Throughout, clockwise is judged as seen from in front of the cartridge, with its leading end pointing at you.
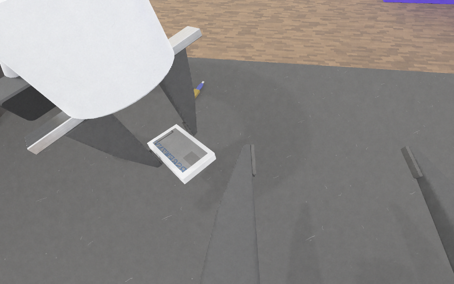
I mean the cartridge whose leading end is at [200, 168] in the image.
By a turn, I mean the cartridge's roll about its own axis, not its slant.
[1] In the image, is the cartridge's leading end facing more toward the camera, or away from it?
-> toward
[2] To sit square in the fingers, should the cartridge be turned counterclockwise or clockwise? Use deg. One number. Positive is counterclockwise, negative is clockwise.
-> 9.0
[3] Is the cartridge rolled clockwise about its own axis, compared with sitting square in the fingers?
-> yes
